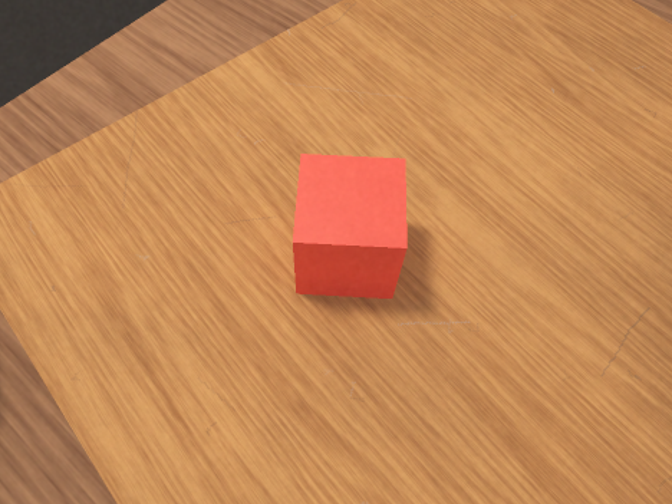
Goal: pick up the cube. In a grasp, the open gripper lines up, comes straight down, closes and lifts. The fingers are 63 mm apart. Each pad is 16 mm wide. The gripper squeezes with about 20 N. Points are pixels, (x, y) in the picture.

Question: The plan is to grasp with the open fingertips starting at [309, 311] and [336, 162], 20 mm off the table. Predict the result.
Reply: It's held firmly, and lifts cleanly.
